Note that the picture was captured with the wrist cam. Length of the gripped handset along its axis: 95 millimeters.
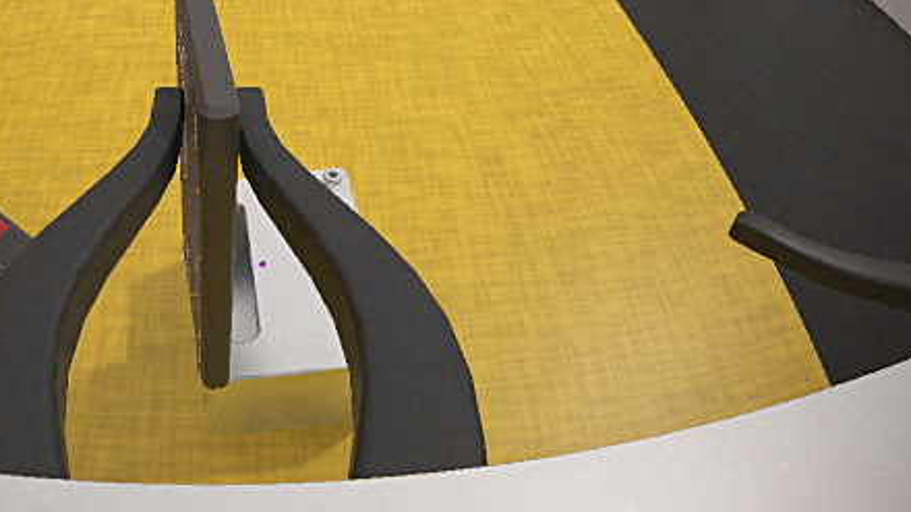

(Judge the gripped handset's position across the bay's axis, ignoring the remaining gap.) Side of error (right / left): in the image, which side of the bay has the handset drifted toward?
Left

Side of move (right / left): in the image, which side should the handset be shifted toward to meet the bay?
Right

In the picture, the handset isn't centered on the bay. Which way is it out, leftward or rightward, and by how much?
Leftward, 11 mm

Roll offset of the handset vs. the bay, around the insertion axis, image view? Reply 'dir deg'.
ccw 4

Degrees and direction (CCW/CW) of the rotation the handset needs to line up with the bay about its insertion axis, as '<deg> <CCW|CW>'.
4 CW

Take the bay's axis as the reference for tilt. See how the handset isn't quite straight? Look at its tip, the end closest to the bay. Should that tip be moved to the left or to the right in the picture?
Right

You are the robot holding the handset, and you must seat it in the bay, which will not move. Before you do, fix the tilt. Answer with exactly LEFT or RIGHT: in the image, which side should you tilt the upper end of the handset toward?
LEFT

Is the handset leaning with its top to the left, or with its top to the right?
Top to the right

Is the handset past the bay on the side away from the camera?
No

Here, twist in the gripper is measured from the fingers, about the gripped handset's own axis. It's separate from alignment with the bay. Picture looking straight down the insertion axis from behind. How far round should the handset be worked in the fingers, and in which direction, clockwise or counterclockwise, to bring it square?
7° clockwise

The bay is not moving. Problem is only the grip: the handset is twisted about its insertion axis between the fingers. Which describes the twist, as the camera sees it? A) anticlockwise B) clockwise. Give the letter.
A
